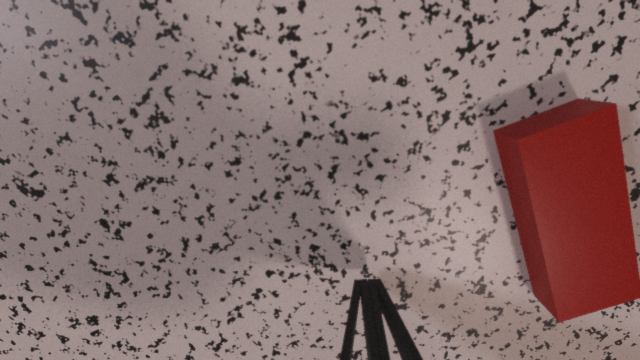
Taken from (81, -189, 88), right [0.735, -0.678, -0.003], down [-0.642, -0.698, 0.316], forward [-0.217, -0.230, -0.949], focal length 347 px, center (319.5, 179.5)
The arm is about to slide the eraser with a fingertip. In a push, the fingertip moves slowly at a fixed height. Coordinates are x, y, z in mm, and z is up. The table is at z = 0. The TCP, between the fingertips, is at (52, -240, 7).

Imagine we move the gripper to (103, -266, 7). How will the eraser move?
It slides, and turns counterclockwise by about 30° (seen from above).

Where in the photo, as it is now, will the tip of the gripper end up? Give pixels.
(581, 232)

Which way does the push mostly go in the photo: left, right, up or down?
right
